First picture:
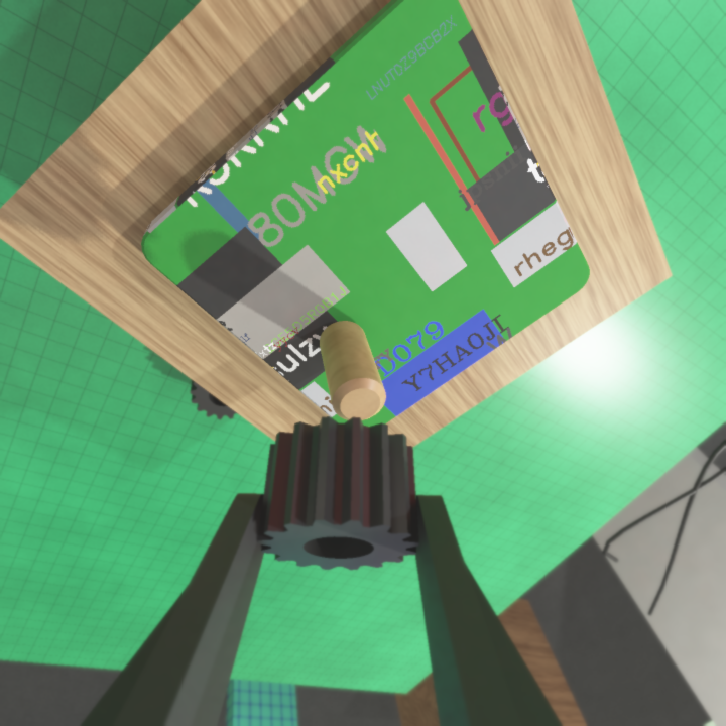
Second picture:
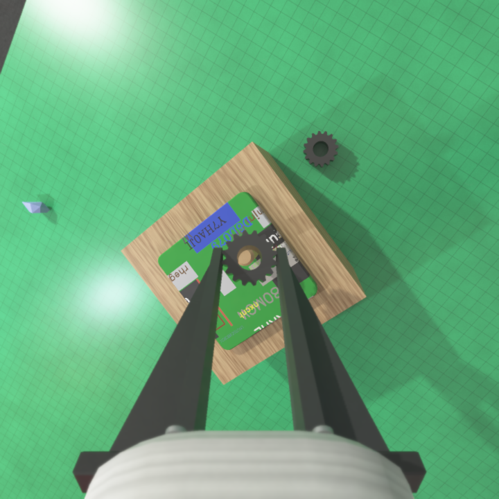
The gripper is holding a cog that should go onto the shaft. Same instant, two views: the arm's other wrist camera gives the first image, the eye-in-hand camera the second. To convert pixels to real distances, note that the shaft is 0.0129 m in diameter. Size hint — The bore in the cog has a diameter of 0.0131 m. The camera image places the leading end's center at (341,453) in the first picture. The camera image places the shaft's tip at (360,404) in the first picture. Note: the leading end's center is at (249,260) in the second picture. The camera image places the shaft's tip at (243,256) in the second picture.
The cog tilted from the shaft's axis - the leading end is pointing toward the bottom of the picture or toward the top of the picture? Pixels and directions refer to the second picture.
Down
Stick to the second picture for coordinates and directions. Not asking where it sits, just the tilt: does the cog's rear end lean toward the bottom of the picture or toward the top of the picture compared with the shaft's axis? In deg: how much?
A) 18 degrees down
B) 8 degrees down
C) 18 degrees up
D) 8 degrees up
C
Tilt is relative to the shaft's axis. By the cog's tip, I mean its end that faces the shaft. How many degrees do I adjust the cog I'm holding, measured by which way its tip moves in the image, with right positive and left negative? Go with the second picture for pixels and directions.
10°
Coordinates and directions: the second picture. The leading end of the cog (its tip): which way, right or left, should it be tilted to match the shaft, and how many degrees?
Right, 10°
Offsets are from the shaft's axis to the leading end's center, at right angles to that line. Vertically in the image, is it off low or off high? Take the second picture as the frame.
High
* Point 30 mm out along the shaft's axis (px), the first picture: (389,508)
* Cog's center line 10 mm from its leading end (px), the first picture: (340,499)
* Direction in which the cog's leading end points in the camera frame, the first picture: [0.01, -0.80, 0.60]
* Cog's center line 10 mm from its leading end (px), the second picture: (249,259)
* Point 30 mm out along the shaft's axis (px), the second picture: (232,267)
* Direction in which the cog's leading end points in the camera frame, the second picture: [0.00, 0.12, 0.99]
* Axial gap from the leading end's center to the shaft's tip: 14.1 mm
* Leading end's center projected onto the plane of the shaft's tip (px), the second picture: (253,255)
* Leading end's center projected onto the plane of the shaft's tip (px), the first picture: (333,409)
